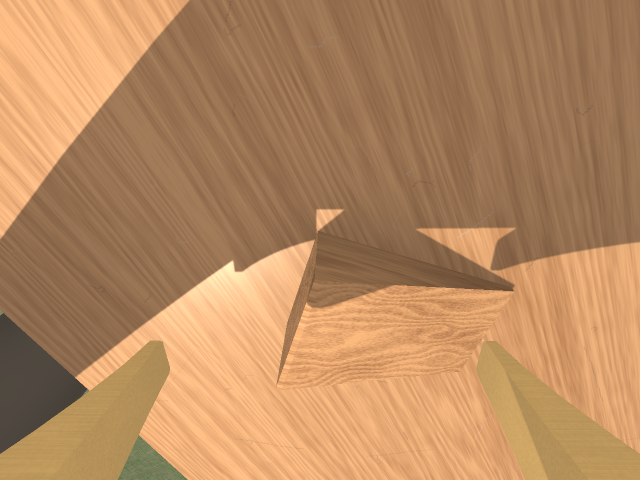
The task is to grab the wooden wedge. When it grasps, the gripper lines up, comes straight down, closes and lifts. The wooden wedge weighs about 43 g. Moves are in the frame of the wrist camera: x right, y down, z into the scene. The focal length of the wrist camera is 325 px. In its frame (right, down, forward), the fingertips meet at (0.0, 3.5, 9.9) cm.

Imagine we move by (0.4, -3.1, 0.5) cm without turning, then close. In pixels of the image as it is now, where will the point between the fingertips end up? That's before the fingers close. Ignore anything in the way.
(334, 252)

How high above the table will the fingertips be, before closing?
2.0 cm

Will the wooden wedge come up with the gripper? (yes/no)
no

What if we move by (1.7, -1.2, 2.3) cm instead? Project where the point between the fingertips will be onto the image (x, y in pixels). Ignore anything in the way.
(367, 302)

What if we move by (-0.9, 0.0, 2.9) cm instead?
(297, 328)
